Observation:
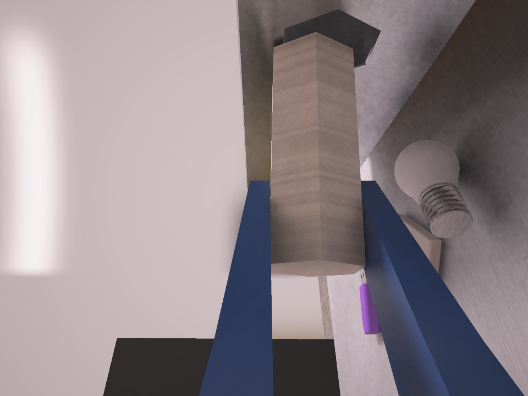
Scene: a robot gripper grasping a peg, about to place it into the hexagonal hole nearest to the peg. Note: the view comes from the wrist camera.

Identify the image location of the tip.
(310, 62)

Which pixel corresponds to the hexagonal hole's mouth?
(328, 47)

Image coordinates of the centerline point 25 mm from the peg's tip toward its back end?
(312, 141)

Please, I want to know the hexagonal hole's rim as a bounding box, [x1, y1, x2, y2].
[282, 13, 377, 75]

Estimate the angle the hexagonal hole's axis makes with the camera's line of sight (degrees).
53.1 degrees

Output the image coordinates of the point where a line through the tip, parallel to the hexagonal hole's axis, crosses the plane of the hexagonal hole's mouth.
(310, 58)

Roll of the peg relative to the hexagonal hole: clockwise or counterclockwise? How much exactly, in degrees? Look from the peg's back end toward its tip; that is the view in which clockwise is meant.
counterclockwise, 1.5 degrees

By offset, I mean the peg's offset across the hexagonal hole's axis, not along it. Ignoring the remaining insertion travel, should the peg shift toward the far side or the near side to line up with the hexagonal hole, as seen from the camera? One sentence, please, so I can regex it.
It should shift toward the near side.

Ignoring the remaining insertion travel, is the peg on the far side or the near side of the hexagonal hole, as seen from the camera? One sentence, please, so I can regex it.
It is on the far side.

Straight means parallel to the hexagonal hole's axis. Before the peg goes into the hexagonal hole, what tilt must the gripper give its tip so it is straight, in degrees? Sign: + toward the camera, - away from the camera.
+2.1°

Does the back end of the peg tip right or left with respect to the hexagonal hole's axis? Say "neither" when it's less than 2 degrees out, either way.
neither
